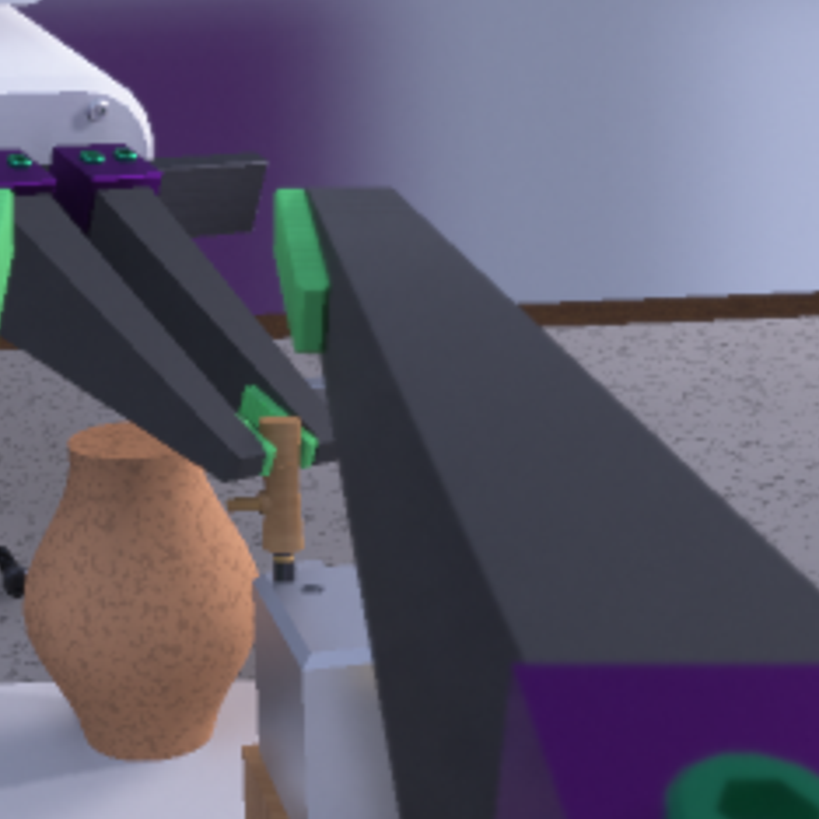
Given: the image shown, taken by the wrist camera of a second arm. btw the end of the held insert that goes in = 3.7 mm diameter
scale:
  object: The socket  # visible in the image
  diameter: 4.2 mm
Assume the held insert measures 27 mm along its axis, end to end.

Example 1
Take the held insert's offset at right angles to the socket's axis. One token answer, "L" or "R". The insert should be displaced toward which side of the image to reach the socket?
R
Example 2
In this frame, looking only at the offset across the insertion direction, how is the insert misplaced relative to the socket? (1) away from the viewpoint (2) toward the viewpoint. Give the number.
1
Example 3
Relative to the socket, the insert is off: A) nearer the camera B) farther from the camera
B
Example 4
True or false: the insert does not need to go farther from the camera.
True
